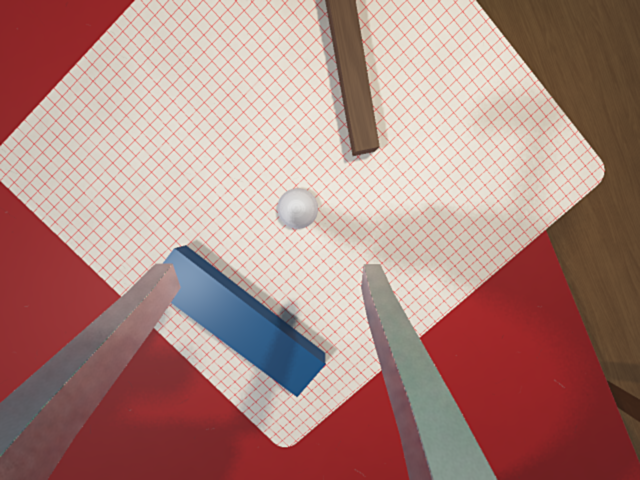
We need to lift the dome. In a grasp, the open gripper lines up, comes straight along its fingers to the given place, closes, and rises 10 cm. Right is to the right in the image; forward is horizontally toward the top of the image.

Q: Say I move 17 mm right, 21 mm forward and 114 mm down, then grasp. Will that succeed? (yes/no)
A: no

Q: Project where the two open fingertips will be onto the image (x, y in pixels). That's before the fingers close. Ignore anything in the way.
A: [255, 226] and [361, 226]

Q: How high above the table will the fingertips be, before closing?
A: 10 mm

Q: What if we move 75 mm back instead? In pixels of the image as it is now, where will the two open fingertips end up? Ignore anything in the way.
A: [184, 401] and [359, 401]

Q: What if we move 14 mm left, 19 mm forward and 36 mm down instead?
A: [182, 235] and [333, 236]
